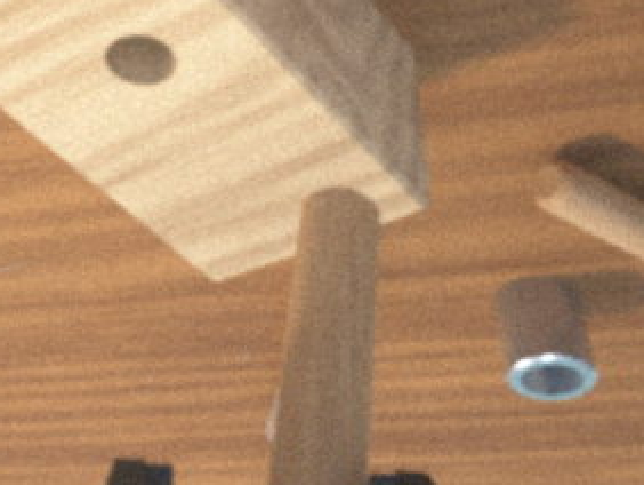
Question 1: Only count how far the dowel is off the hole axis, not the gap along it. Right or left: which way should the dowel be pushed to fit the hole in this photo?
It should be pushed to the left.

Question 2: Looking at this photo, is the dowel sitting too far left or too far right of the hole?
It's sitting too far right.

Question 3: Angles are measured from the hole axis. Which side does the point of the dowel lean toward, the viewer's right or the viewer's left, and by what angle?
The viewer's right, 6°

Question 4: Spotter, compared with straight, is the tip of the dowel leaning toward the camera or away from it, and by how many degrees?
Away from the camera, 3°

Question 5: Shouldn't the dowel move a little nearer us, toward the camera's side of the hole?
Yes

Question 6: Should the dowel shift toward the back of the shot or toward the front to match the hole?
Toward the front

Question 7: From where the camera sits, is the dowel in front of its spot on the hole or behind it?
behind
